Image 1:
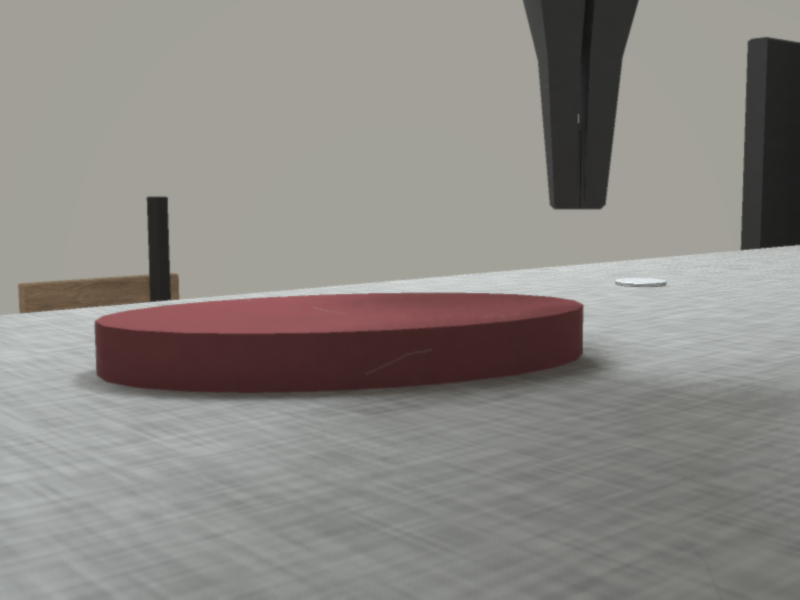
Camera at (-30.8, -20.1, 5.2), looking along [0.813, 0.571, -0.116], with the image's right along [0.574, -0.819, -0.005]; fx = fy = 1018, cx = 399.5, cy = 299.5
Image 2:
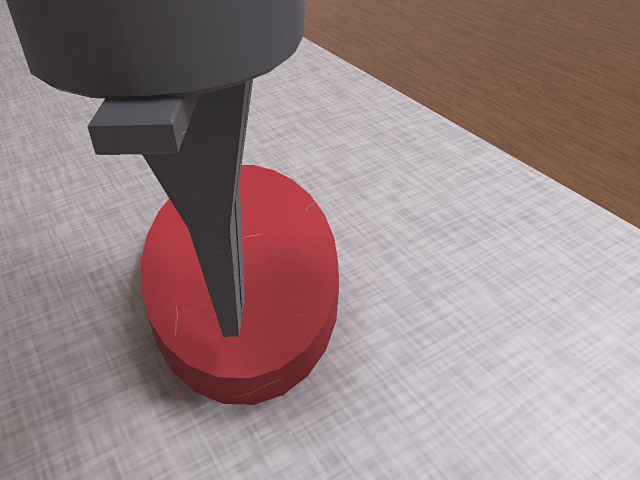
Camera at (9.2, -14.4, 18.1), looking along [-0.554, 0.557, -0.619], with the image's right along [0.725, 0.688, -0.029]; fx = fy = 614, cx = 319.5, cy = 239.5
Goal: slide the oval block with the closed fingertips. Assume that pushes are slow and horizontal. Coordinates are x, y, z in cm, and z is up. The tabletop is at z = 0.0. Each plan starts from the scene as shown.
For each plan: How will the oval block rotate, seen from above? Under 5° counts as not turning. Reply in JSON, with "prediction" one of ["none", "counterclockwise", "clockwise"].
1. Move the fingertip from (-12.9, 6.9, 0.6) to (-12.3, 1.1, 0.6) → {"prediction": "counterclockwise"}
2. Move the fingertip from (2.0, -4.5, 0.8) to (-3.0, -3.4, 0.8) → {"prediction": "none"}
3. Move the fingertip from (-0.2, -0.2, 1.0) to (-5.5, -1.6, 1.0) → {"prediction": "none"}
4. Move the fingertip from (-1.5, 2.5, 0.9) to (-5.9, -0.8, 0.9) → {"prediction": "none"}
